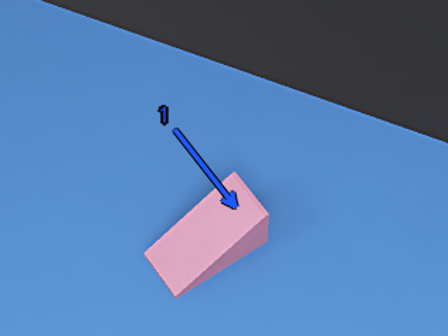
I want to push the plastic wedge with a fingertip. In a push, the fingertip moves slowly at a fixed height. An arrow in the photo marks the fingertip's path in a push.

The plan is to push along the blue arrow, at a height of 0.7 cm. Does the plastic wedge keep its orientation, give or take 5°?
No.
